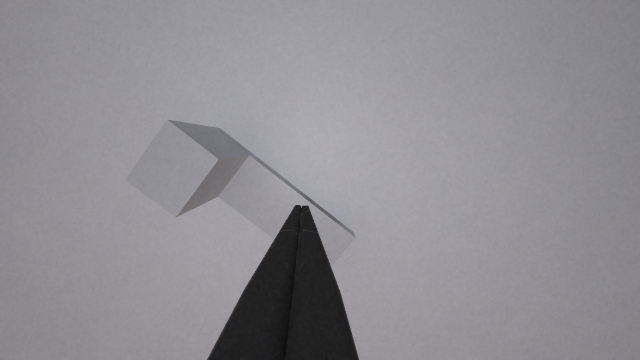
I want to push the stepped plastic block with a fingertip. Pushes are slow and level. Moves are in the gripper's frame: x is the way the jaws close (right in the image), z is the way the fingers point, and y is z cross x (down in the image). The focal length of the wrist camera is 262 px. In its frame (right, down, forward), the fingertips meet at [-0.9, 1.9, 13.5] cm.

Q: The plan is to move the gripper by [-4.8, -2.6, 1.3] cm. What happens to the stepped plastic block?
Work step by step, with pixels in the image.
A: The push goes from [302, 216] to [208, 157].
In the image, it goes mostly left.
The center of mass is at [237, 185]. Projected to the push's height, it's at [218, 193].
The push's line passes above the center of mass.
Pushing left, above the center of mass, turns it counterclockwise.
Answer: It slides, and turns counterclockwise by about 10° (seen from above).

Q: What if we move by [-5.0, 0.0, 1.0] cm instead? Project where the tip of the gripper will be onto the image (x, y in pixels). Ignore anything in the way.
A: [211, 201]

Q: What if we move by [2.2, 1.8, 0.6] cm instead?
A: [342, 234]

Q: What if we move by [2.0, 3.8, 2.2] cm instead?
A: [335, 235]

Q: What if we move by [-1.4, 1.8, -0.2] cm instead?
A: [276, 241]
